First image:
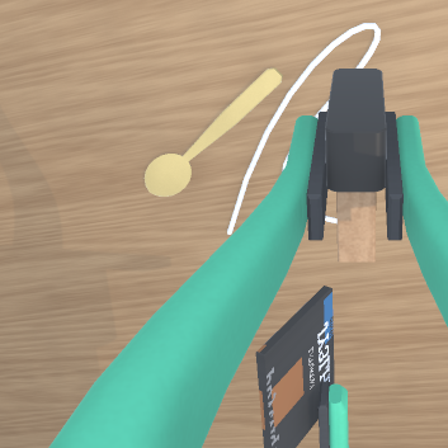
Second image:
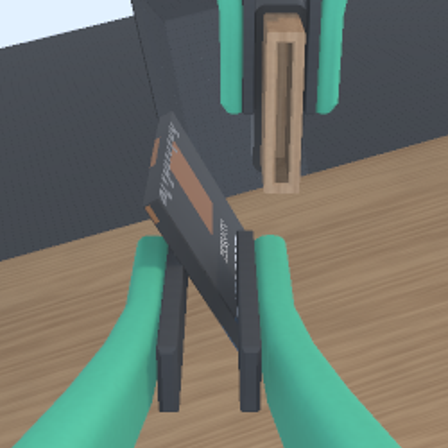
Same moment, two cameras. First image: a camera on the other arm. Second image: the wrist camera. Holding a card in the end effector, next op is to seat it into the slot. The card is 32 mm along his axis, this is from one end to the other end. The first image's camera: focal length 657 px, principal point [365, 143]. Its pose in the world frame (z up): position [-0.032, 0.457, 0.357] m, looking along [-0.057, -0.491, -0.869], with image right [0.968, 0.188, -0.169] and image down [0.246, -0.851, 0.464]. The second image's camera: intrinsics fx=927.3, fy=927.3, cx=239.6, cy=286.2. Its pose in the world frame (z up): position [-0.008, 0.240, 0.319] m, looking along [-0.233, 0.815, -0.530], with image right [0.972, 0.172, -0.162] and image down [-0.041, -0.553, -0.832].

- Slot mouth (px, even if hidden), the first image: [357, 218]
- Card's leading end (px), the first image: [296, 317]
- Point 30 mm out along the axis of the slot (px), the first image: [358, 346]
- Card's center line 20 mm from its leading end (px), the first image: [300, 392]
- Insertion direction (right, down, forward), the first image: [0.00, -0.91, -0.41]
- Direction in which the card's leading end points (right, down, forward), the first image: [0.00, -0.91, -0.41]
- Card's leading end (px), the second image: [208, 182]
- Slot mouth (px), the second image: [283, 116]
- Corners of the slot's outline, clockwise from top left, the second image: [278, 43], [293, 43], [288, 183], [274, 183]
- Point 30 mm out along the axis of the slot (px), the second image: [296, 182]
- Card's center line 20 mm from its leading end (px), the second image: [206, 241]
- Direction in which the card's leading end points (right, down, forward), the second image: [-0.02, -0.47, 0.88]
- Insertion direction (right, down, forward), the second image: [-0.02, -0.47, 0.88]
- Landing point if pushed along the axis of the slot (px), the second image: [209, 128]
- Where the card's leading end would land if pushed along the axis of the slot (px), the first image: [290, 212]
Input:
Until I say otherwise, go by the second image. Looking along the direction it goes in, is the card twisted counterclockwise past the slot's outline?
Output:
Yes.
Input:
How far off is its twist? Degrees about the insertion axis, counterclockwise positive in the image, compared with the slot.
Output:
+29
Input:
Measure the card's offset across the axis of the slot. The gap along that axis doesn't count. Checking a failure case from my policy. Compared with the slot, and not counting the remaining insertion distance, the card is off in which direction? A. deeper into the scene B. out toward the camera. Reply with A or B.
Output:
A
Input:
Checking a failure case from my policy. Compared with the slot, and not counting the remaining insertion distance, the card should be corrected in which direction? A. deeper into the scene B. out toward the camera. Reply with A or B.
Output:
B
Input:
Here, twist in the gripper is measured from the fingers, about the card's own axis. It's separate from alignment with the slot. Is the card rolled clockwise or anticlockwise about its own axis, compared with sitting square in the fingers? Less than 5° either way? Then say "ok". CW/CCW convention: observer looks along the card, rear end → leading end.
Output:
Anticlockwise
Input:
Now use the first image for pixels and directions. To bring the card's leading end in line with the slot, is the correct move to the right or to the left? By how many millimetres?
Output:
12 mm right
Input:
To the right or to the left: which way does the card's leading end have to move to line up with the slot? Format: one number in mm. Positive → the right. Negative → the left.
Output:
12
